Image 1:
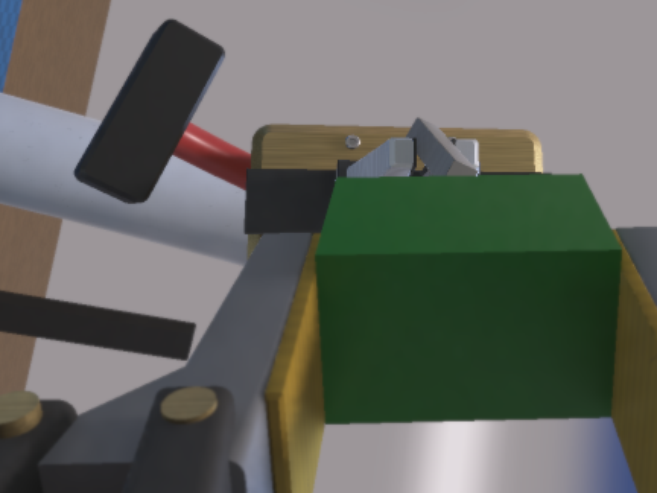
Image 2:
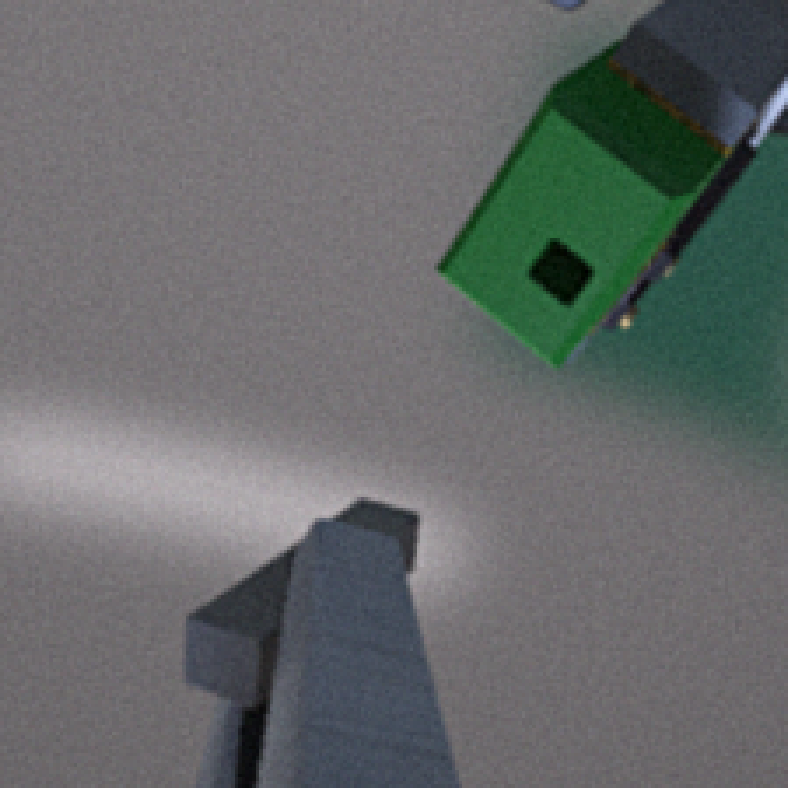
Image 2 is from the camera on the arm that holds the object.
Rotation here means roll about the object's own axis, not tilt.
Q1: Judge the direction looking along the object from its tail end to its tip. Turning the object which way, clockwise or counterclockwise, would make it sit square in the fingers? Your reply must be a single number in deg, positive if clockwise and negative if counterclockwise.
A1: 27.0

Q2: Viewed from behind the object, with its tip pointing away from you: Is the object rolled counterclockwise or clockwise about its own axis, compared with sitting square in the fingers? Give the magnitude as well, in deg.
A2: 27.0° counterclockwise

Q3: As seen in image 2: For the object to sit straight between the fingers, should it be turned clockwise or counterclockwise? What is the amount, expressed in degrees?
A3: 27.0° clockwise

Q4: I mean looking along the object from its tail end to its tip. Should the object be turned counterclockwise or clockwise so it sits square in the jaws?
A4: clockwise

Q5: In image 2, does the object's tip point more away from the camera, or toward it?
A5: away
